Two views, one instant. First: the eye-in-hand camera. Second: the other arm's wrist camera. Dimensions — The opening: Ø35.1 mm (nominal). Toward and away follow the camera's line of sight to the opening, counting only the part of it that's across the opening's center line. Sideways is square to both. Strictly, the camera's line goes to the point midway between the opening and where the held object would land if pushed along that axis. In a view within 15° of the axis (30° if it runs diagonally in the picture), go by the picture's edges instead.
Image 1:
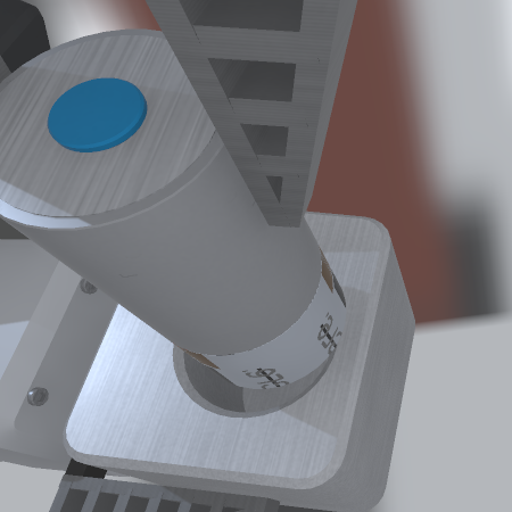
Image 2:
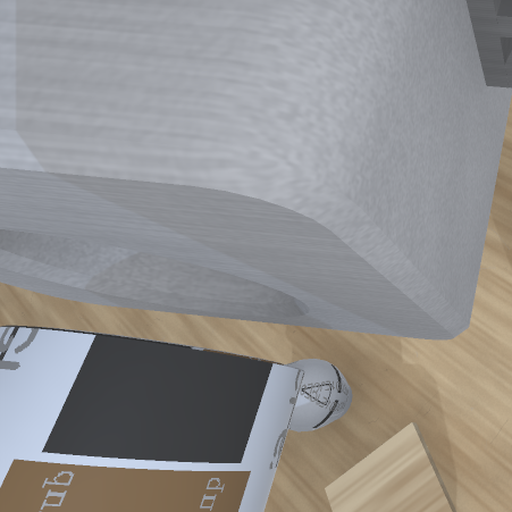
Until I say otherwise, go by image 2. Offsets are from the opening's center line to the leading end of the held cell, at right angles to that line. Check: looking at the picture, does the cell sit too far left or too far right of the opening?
Too far right

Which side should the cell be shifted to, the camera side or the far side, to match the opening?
The camera side, 3.3 mm.

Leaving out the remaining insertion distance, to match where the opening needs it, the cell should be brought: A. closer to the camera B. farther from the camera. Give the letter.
A
